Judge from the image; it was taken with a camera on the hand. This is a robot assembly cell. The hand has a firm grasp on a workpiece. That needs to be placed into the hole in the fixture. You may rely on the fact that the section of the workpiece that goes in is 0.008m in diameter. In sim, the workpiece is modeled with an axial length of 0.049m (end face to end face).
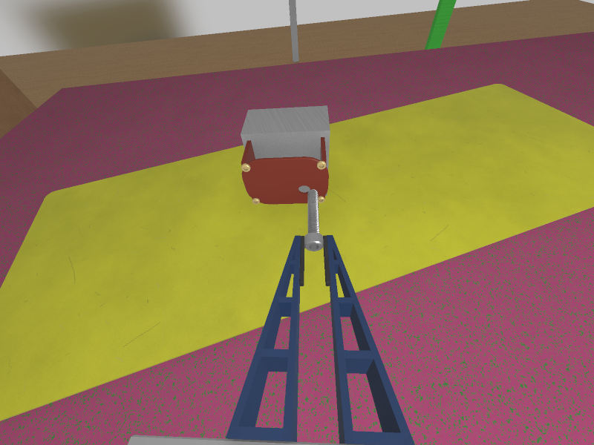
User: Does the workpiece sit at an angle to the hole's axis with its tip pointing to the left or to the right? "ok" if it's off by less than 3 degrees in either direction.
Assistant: ok
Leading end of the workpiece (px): (312, 192)
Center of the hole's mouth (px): (304, 190)
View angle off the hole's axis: 45 degrees
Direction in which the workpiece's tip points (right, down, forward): [0.03, -0.79, 0.62]
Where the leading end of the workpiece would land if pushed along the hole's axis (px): (312, 192)
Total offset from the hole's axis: 7.2 mm
